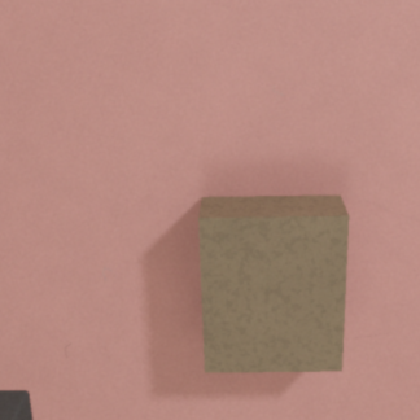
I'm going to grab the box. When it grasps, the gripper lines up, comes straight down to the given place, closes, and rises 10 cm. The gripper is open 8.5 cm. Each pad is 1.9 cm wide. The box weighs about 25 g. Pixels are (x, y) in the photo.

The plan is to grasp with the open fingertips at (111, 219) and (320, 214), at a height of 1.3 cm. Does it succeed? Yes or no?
No
